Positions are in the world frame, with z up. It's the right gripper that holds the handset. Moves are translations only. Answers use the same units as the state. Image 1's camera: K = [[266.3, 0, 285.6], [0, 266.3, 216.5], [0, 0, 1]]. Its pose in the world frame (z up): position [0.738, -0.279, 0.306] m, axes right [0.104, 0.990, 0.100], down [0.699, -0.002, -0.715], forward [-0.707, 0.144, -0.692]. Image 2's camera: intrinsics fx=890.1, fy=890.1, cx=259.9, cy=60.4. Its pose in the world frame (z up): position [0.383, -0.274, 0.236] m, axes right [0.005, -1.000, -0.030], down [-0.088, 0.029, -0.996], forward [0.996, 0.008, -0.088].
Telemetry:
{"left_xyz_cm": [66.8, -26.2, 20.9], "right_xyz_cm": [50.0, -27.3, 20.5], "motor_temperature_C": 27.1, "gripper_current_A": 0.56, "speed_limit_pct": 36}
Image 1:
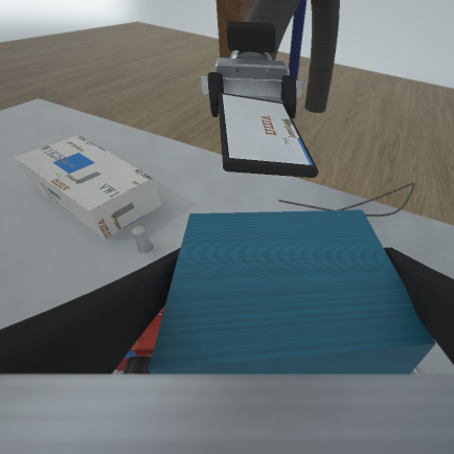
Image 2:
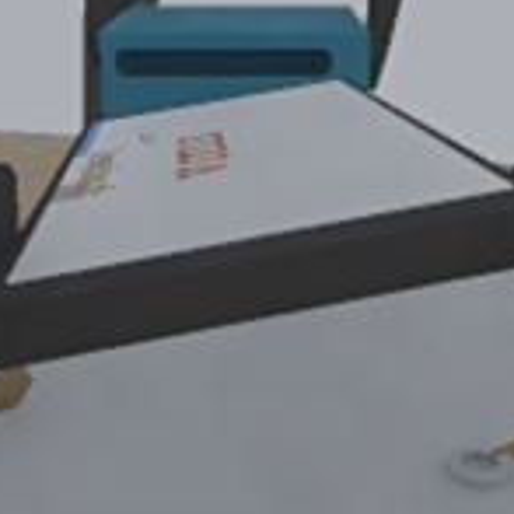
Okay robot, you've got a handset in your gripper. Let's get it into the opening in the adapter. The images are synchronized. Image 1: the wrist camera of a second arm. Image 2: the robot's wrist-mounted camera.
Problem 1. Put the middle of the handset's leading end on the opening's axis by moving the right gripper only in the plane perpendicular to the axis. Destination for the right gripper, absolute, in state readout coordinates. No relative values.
[50.0, -27.1, 20.7]
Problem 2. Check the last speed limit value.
36%
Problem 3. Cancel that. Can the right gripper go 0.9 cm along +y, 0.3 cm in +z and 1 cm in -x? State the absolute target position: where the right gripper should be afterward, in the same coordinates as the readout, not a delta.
[49.0, -26.4, 20.8]
